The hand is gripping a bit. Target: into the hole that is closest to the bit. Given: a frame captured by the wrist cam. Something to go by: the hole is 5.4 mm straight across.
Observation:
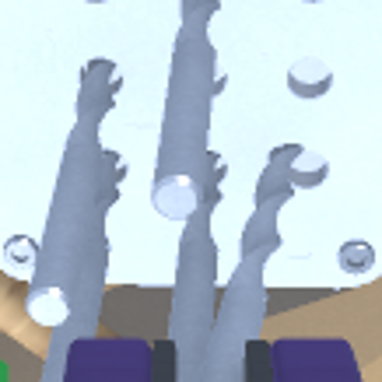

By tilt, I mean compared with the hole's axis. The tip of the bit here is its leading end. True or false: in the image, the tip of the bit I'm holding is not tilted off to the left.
True
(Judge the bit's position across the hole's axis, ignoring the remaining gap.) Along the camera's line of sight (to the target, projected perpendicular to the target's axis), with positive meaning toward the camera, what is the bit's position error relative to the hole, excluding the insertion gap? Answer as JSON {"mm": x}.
{"mm": 3}
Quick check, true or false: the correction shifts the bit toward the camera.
False
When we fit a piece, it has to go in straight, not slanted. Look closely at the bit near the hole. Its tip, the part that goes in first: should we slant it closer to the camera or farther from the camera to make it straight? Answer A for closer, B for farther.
A
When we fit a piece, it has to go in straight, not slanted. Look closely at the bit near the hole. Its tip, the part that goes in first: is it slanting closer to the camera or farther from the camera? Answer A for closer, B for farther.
B
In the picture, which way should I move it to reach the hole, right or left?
right
